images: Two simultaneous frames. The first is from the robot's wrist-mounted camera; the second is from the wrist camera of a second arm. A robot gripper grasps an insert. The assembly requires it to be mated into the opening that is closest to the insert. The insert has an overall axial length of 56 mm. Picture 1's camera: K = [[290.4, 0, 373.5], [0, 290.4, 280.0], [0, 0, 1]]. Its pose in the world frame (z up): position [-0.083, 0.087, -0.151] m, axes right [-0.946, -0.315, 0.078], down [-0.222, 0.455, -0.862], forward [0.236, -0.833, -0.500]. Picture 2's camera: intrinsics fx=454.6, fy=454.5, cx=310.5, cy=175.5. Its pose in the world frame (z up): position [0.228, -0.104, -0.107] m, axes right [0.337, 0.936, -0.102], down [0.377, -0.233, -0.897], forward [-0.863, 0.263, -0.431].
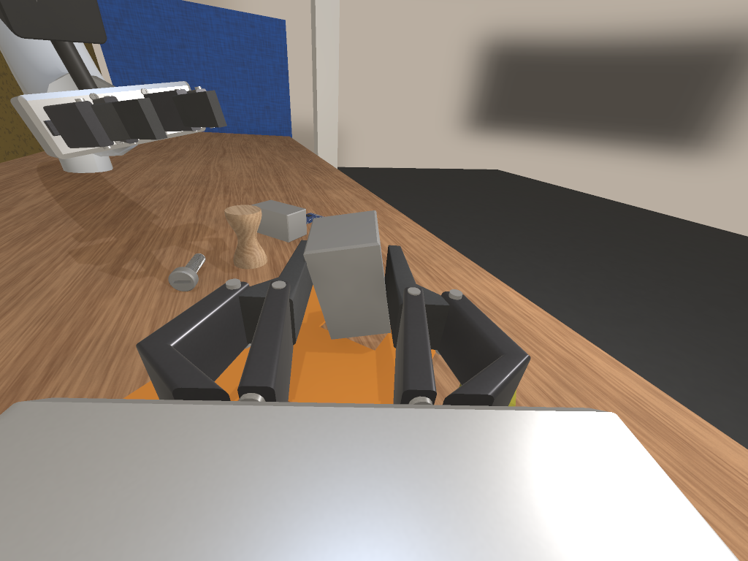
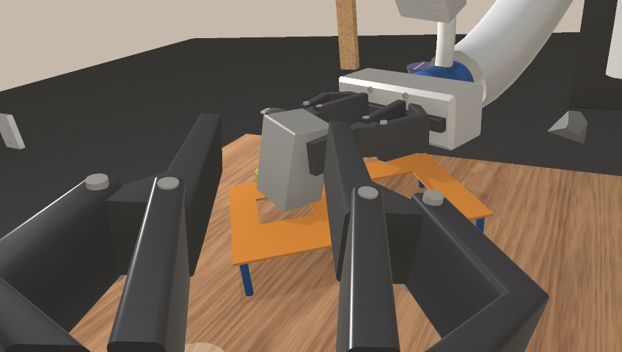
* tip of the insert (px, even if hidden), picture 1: [361, 315]
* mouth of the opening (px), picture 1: [361, 320]
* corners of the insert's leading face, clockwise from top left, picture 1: [336, 300], [385, 295], [389, 332], [333, 339]
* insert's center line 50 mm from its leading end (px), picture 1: [345, 240]
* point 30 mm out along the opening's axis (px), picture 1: [365, 276]
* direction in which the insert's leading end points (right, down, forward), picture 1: [0.12, 0.77, 0.62]
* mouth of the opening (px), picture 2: [284, 206]
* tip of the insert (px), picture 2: [288, 195]
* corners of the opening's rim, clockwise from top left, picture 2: [255, 199], [305, 190], [314, 214], [260, 224]
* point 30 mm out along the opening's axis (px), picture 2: [278, 166]
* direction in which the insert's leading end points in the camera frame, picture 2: [-0.14, 0.86, 0.48]
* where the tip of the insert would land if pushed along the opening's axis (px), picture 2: [289, 204]
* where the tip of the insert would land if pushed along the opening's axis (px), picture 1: [360, 325]
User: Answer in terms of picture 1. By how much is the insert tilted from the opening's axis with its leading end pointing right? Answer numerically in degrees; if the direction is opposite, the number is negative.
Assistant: 11.3
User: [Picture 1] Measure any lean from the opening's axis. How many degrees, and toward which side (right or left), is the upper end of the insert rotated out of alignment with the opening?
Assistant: 11.3° to the left
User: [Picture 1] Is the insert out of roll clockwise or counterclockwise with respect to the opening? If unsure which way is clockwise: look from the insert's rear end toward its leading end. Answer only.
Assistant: counterclockwise
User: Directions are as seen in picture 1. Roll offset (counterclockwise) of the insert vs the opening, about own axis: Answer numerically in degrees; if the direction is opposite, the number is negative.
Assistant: 29.7
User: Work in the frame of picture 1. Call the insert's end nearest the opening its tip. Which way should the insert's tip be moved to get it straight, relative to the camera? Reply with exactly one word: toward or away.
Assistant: toward
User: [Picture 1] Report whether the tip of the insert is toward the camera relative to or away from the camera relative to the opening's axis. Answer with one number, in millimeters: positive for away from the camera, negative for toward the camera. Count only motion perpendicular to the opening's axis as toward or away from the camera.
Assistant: -4.4
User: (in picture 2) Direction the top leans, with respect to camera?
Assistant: Toward the camera.
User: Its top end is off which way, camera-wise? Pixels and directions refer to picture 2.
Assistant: Toward the camera.
